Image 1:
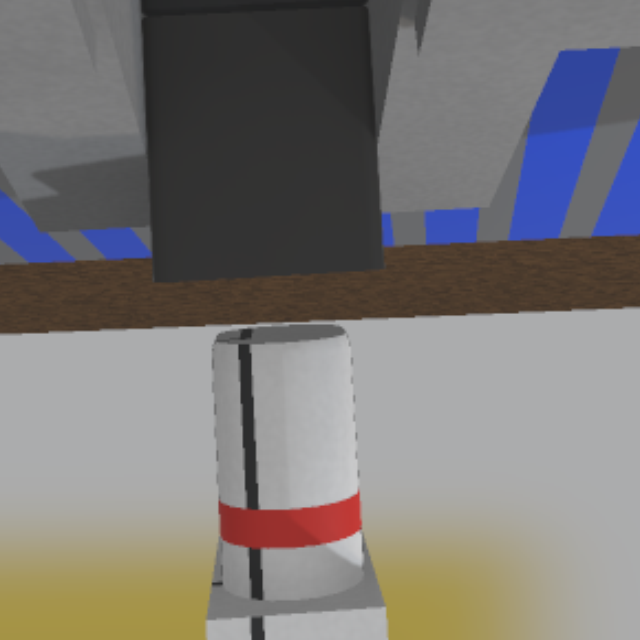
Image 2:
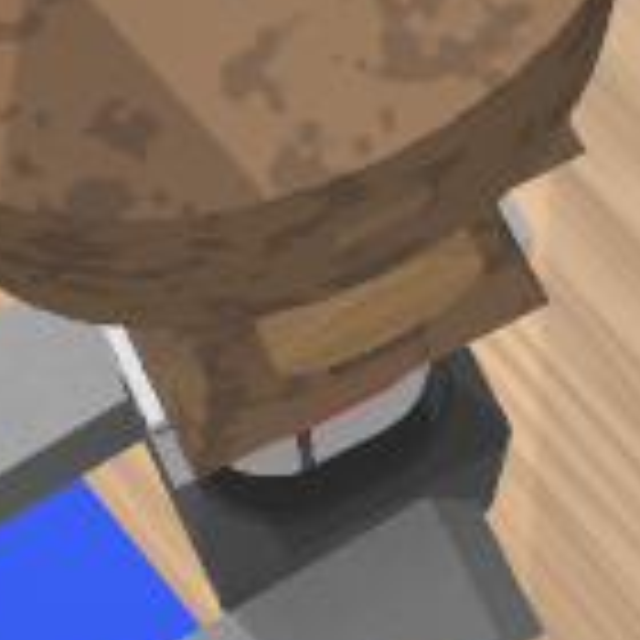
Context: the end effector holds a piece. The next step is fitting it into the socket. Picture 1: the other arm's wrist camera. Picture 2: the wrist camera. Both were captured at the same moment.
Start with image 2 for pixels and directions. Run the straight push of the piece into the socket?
No. Shift the piece 0.6 mm toward the bottom of the picture. Then push it straight in.
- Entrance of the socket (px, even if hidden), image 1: (269,269)
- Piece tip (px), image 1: (280,333)
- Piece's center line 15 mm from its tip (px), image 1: (289,501)
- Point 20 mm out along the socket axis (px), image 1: (280,491)
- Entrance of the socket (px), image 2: (315,403)
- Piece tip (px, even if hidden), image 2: (310,377)
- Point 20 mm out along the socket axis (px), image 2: (310,340)
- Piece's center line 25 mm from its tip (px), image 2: (300,291)
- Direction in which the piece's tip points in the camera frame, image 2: [-0.03, 0.40, 0.91]
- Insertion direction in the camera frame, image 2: [-0.04, 0.41, 0.91]
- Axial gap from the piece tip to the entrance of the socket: 5.9 mm
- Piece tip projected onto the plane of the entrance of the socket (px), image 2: (312,395)
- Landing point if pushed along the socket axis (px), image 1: (276,269)
